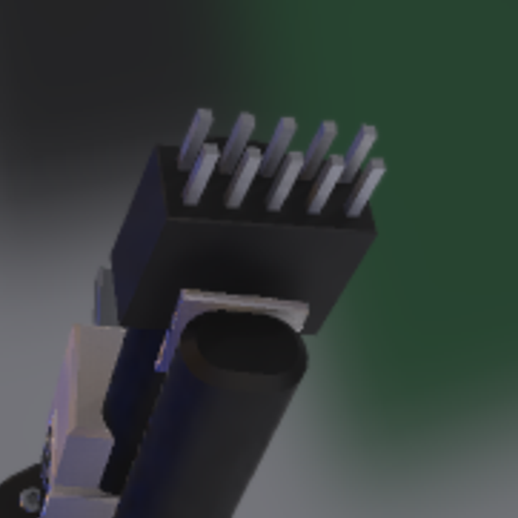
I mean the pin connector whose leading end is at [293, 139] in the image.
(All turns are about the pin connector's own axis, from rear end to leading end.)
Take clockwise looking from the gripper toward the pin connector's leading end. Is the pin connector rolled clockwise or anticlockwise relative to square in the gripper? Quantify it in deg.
Clockwise, 7°
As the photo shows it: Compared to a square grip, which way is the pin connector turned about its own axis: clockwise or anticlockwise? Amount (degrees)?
Anticlockwise, 7°
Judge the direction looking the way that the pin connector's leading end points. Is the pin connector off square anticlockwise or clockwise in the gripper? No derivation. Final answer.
Clockwise
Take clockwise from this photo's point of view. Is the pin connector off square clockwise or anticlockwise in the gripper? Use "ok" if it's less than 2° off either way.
Anticlockwise
